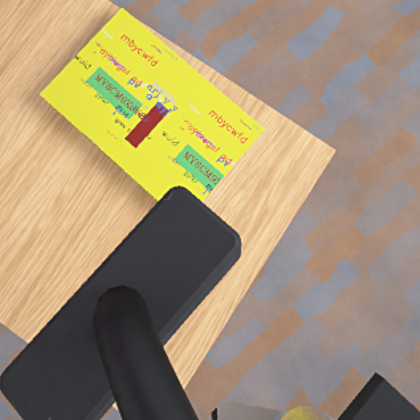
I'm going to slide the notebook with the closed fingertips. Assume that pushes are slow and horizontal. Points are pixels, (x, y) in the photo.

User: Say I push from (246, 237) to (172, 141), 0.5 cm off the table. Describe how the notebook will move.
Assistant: It slides along with almost no turn.
